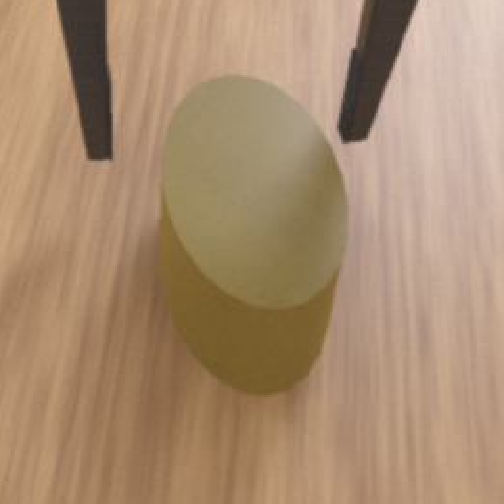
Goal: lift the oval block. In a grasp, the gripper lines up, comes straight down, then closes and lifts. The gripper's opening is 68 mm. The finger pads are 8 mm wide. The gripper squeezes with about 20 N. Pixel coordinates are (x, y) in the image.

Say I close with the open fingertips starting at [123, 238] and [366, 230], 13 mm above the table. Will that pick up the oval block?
Yes
